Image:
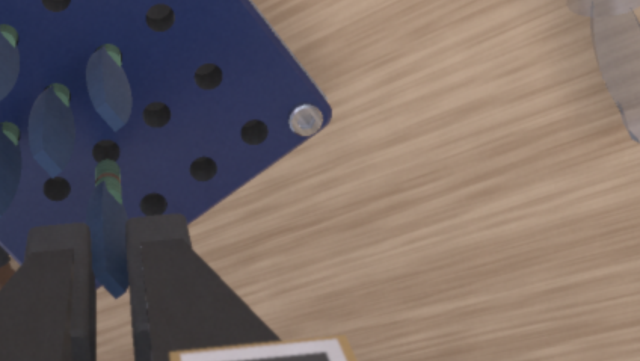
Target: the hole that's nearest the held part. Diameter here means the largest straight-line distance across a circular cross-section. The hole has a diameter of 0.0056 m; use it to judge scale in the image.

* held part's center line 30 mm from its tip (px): [110, 272]
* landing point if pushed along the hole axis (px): [107, 163]
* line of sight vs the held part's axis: 30°
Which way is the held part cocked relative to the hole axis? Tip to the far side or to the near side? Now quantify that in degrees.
0°
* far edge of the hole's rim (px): [106, 165]
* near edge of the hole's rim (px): [105, 139]
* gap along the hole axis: 3 mm
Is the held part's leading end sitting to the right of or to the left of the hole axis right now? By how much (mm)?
0 mm
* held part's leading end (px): [107, 170]
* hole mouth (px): [106, 152]
